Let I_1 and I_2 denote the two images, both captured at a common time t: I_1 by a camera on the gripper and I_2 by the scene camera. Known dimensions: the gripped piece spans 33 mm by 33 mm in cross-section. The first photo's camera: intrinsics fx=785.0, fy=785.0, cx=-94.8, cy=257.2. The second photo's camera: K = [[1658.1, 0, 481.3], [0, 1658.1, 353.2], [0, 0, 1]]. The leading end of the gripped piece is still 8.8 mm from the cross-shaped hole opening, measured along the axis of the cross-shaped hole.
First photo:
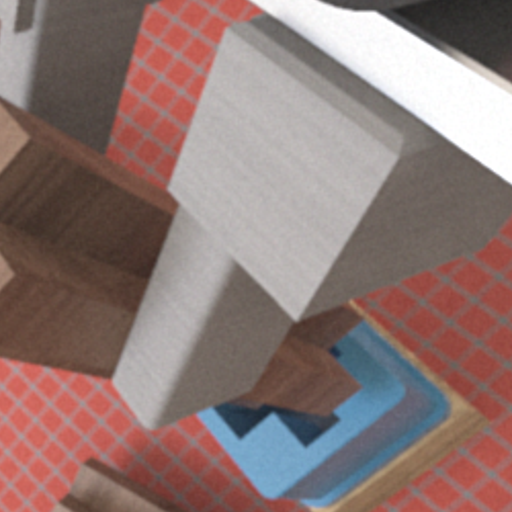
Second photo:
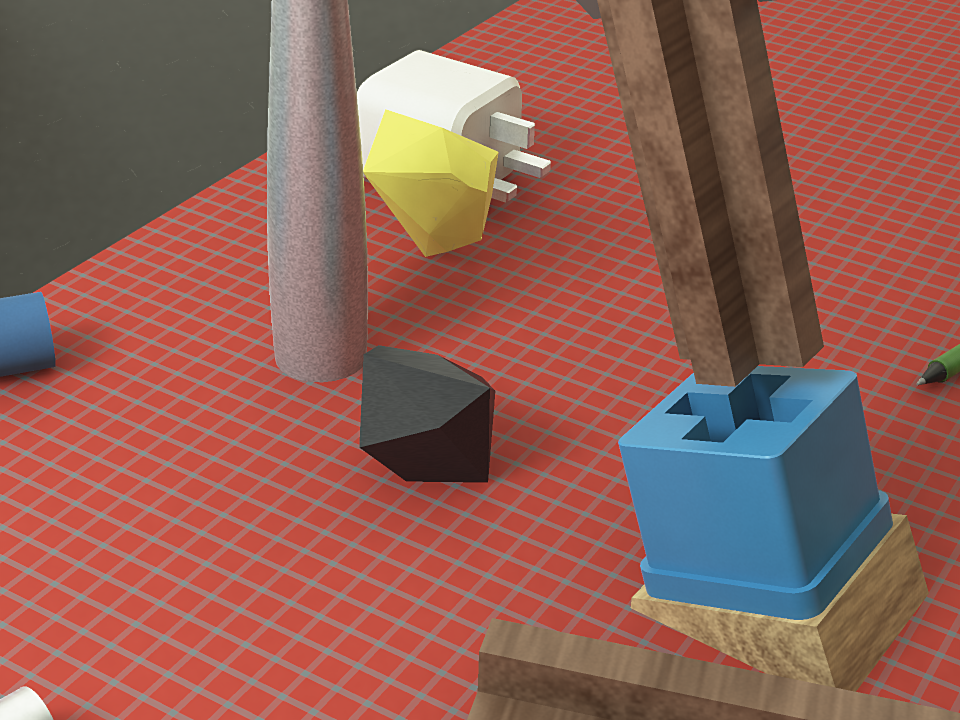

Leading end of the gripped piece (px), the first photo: (293, 348)
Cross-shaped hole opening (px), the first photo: (274, 382)
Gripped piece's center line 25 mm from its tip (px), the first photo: (254, 334)
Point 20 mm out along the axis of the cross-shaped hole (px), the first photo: (244, 372)
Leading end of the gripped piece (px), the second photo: (750, 352)
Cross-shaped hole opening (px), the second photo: (737, 406)
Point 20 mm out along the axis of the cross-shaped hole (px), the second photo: (720, 328)
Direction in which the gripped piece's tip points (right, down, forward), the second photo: [0.25, 0.89, 0.37]
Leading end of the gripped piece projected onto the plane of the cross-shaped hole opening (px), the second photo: (757, 386)
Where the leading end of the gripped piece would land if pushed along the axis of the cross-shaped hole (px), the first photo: (306, 354)
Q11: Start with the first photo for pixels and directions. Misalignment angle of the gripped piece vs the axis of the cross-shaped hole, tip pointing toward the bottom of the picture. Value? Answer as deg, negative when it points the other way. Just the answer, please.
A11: -1
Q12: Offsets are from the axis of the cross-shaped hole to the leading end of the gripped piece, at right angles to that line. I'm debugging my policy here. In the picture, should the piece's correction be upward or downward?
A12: Downward
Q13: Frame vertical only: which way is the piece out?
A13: Toward the top
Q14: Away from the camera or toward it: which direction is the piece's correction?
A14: Away from the camera.
